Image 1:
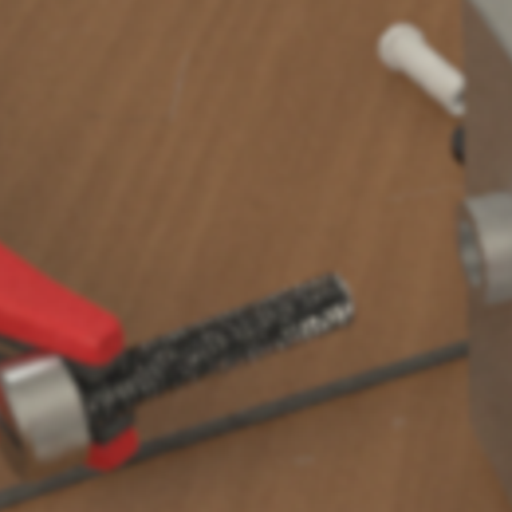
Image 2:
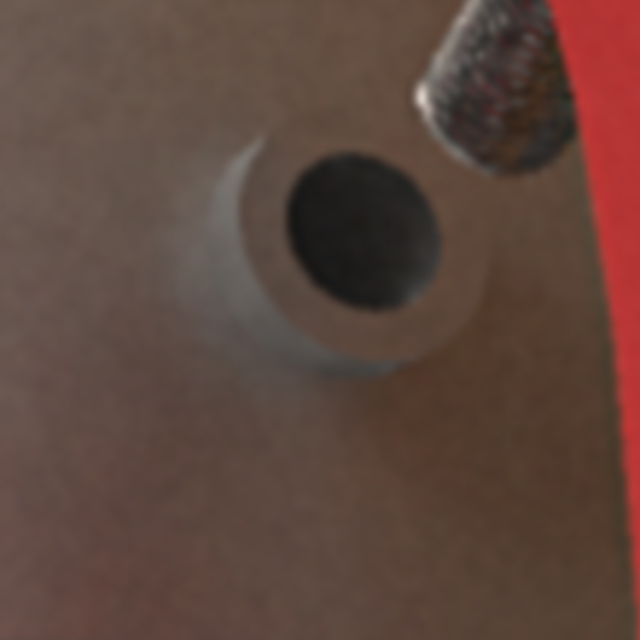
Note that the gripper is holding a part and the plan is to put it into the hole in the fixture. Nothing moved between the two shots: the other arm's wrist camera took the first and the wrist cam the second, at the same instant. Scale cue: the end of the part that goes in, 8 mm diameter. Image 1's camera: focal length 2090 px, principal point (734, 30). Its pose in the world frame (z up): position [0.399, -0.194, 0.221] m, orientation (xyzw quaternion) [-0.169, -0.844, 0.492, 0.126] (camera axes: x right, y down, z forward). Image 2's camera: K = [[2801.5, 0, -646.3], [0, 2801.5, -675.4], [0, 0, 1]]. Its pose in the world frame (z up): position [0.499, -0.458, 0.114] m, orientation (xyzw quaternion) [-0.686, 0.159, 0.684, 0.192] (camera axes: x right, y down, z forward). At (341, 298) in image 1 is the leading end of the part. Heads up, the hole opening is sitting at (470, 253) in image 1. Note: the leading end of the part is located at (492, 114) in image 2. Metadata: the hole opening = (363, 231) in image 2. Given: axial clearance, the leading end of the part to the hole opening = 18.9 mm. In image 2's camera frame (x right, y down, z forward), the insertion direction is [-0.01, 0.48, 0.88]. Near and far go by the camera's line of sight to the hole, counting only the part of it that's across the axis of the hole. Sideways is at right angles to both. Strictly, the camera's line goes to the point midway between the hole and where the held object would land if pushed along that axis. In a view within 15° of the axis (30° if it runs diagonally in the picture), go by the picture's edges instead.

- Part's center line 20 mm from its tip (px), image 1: (203, 351)
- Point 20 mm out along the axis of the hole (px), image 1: (327, 283)
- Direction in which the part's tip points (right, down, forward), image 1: [0.78, -0.26, 0.57]
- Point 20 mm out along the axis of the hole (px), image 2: (486, 157)
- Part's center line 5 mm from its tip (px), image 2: (522, 68)
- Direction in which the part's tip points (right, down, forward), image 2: [-0.02, 0.68, 0.73]
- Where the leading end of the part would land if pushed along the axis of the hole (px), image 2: (376, 188)
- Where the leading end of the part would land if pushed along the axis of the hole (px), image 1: (476, 269)

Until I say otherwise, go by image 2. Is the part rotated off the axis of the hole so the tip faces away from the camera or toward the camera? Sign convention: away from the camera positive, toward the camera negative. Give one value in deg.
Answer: -7

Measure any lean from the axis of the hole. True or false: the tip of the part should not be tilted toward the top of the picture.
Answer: False

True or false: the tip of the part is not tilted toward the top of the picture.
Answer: True

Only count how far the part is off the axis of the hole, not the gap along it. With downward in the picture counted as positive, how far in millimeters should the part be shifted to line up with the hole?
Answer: +1.6 mm

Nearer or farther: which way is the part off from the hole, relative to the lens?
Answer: Farther

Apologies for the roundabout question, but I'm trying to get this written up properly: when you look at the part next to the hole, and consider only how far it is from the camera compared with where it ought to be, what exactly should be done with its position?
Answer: Move it closer to the camera

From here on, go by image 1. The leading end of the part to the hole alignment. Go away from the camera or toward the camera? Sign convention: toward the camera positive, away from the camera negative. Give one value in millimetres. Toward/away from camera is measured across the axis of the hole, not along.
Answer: -1.4

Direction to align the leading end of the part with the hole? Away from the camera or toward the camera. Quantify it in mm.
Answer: 1.4 mm away
